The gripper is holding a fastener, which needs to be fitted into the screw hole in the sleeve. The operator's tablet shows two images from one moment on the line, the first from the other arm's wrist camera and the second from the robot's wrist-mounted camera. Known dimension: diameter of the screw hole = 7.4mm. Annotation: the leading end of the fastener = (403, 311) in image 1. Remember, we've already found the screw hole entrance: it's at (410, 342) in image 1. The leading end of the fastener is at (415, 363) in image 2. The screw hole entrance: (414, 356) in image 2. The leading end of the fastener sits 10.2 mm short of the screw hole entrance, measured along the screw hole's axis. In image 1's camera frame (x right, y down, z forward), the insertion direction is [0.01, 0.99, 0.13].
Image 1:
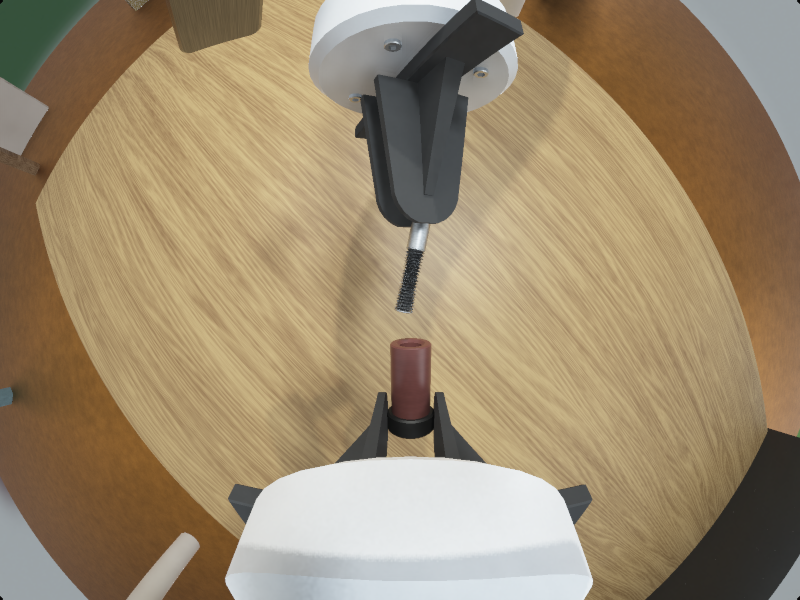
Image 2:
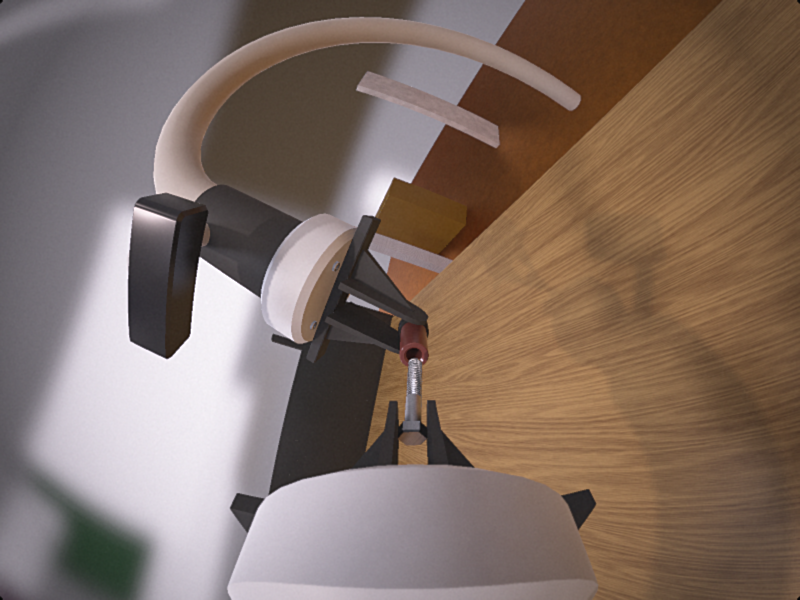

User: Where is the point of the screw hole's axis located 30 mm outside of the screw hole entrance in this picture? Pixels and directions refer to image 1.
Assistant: (410, 246)
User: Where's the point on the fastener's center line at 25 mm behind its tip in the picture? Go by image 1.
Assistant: (419, 231)
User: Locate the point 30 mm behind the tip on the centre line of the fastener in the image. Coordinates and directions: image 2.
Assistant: (412, 422)
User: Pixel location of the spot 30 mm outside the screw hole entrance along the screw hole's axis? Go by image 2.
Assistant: (415, 397)
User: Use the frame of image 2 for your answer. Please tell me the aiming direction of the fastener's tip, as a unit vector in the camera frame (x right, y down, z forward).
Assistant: [0.07, -0.52, 0.85]
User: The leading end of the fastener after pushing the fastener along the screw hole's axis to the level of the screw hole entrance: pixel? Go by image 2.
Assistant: (415, 351)
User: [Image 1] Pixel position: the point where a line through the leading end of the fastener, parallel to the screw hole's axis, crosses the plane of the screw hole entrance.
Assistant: (403, 343)
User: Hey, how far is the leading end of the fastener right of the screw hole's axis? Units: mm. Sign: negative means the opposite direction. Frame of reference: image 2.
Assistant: +0.5
